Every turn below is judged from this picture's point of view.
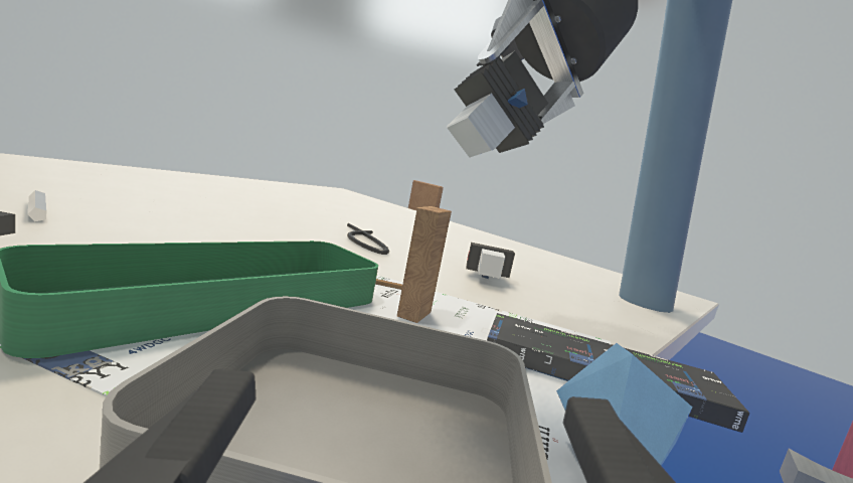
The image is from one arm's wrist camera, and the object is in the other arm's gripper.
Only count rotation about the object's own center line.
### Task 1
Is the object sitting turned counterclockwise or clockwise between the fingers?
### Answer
counterclockwise

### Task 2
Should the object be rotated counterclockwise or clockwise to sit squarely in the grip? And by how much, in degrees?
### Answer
16° clockwise
